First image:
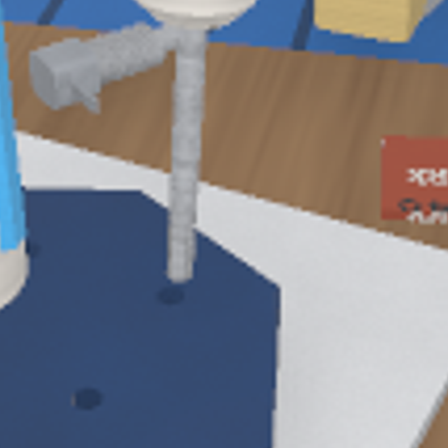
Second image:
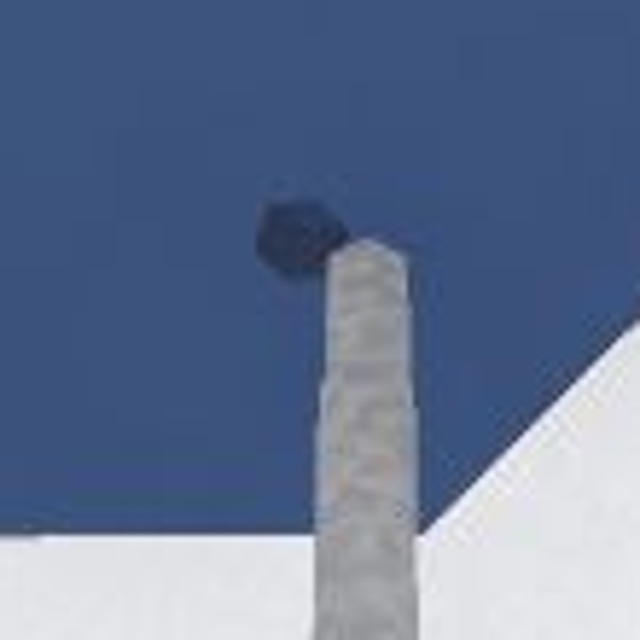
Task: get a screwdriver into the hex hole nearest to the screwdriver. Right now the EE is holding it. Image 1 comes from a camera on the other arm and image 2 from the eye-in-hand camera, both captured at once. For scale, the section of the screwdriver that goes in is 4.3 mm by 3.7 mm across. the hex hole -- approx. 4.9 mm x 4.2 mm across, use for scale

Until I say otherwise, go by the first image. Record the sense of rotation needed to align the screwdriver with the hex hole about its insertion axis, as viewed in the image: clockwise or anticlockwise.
clockwise

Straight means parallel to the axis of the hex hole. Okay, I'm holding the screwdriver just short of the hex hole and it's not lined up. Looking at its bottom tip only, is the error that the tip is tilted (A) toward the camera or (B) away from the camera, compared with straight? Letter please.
A

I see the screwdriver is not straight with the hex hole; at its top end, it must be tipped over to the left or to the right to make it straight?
It must be tipped to the left.

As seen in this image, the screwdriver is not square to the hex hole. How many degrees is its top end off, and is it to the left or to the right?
4 degrees, to the right

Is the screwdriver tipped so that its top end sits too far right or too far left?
right

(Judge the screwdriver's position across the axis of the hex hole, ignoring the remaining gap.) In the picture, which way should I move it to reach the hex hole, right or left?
left

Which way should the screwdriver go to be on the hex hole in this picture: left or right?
left

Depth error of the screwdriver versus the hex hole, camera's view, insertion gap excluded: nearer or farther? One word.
farther
